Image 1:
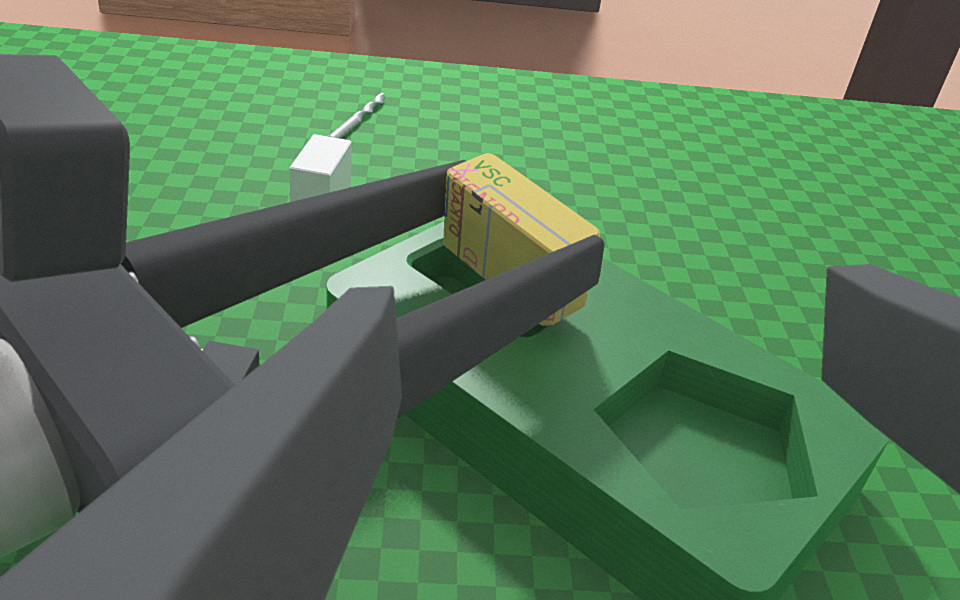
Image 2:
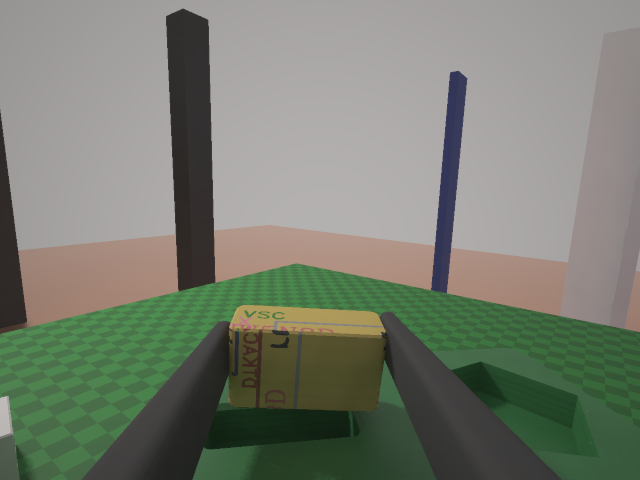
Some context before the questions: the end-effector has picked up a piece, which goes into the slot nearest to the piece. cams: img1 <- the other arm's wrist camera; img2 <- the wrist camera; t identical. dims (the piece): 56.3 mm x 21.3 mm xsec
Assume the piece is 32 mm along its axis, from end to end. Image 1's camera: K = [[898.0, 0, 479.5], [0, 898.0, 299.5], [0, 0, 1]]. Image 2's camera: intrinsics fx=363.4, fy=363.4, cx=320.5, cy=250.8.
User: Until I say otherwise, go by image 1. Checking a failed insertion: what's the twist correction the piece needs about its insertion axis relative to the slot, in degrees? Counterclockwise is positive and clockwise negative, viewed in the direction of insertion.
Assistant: 6°
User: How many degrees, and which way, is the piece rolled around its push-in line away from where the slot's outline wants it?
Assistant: 6° clockwise.
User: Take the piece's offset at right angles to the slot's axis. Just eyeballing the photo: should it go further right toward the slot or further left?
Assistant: It should go further left.
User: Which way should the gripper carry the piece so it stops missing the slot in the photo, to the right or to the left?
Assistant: It should carry it to the left.
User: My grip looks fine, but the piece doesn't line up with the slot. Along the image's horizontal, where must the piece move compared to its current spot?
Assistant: To the left of it.
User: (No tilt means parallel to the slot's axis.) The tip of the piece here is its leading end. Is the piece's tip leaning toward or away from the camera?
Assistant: It's leaning away from the camera.
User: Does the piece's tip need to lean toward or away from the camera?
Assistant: It needs to lean toward the camera.
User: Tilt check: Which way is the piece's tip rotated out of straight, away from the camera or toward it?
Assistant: The tip is rotated 5° away from the camera.
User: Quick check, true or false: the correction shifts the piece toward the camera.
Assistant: False
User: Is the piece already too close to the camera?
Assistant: Yes
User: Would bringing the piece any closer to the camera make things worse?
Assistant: Yes
